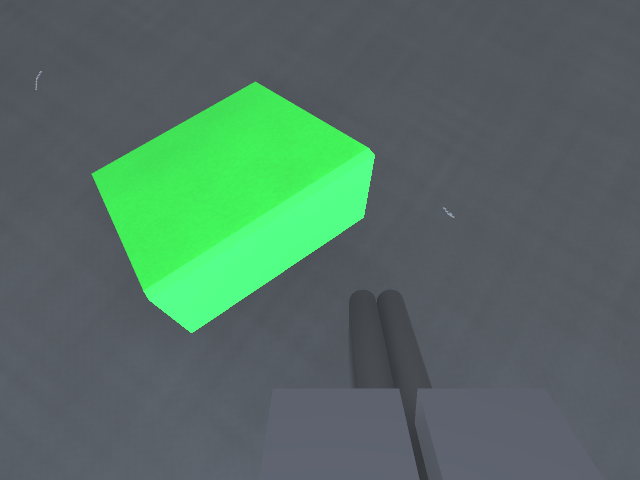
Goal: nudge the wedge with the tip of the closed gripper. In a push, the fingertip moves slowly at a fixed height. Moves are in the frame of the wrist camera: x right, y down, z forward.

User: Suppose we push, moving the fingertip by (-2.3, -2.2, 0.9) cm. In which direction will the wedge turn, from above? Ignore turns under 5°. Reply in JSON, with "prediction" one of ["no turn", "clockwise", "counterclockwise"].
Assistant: {"prediction": "no turn"}

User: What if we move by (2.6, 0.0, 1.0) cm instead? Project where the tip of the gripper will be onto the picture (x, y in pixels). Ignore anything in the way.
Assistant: (485, 322)

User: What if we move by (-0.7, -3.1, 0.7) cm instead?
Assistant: (335, 180)

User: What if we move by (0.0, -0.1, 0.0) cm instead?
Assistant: (374, 327)

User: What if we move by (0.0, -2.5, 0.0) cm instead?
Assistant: (374, 207)
